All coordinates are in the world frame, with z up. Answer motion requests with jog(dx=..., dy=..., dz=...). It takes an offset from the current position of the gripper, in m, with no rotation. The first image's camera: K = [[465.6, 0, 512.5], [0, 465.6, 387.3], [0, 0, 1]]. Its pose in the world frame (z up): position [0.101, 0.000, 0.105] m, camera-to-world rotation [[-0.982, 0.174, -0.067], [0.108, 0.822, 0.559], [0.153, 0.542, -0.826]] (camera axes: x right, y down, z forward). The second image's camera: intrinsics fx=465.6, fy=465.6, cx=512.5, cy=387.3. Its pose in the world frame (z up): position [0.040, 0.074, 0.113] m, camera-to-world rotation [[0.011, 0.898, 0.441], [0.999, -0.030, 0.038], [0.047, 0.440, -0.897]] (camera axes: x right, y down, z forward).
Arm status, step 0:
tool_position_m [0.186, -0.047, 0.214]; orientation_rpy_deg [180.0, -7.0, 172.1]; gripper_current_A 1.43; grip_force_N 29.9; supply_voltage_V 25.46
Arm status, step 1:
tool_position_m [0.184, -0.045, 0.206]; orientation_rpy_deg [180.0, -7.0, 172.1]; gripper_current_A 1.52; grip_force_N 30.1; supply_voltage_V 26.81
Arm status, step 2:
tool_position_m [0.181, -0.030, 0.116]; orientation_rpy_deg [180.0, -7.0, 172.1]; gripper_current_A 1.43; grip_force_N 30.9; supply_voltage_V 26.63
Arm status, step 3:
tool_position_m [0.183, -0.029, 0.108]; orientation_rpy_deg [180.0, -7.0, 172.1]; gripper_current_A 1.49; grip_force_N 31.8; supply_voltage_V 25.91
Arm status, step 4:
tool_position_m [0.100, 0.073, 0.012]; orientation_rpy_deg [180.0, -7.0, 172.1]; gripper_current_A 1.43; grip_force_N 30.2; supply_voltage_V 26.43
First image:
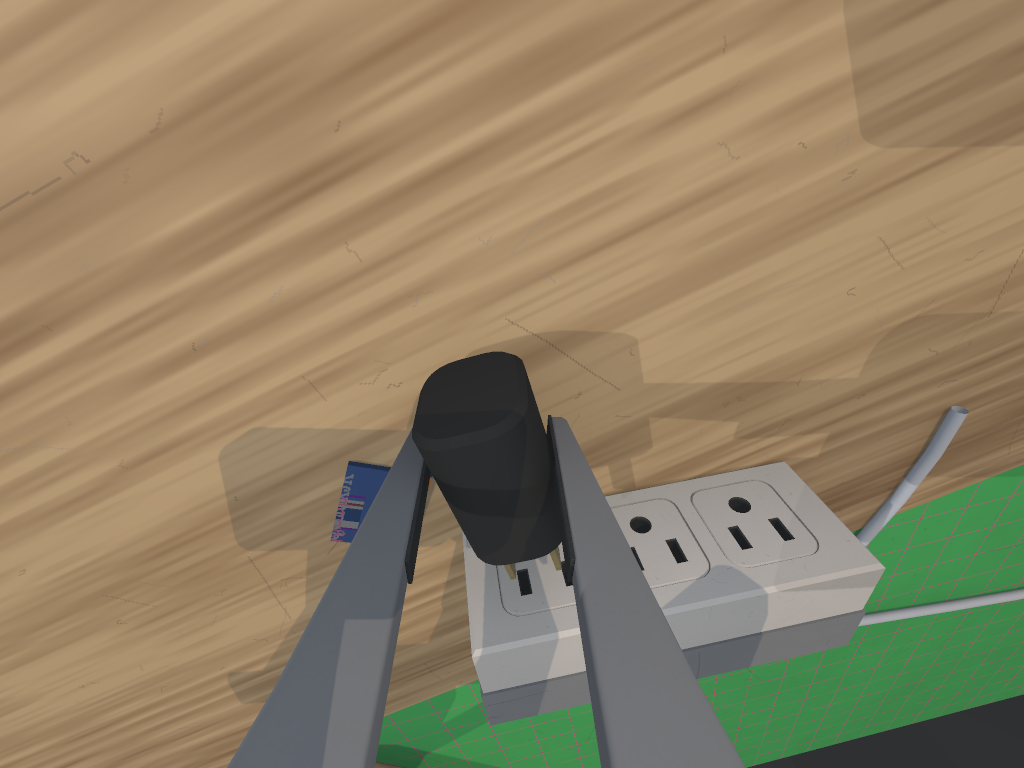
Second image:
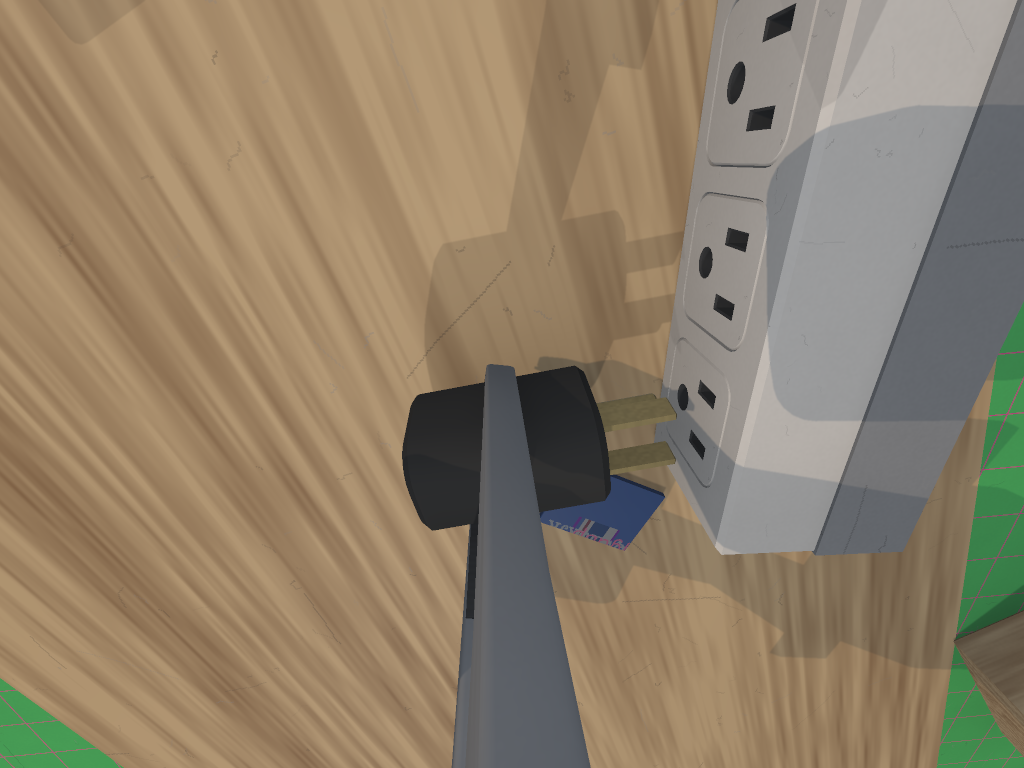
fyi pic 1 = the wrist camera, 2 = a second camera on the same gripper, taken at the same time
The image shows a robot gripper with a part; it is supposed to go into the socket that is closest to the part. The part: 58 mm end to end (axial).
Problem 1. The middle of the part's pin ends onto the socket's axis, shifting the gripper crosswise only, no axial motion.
jog(dx=-0.002, dy=0.000, dz=0.000)
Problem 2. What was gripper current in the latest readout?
1.43 A
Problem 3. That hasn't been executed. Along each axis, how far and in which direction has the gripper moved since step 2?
[-0.081, 0.103, -0.104]
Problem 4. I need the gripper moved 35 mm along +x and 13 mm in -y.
jog(dx=0.035, dy=-0.013, dz=0.000)
